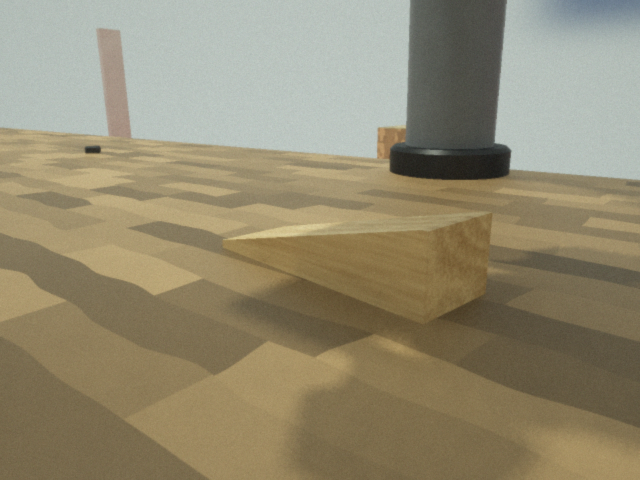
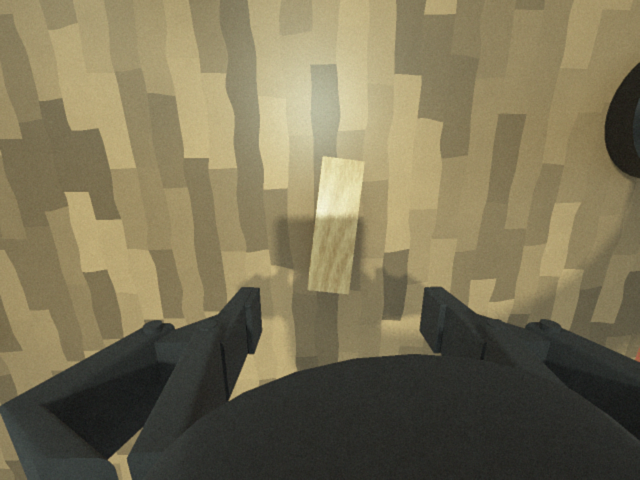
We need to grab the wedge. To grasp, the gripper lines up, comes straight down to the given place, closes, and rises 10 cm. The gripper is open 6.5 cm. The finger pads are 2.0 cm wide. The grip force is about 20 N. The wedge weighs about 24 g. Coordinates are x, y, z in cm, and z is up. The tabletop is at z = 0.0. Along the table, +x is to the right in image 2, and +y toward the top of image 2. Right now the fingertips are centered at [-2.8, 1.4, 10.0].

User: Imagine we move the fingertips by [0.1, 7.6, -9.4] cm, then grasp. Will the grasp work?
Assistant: No

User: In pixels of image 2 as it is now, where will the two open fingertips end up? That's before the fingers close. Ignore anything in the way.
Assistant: [285, 137] and [379, 138]
